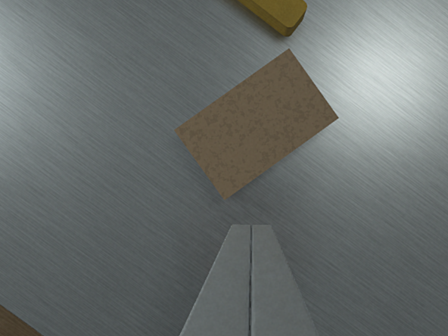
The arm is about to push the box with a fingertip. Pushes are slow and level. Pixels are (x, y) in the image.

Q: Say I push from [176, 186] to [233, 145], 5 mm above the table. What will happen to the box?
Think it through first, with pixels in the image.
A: In the image, it goes mostly right.
The center of mass is at [256, 126].
The push's line passes through the center of mass.
Pushing right, through the center of mass, slides it with almost no turn.
Answer: It slides along with almost no turn.
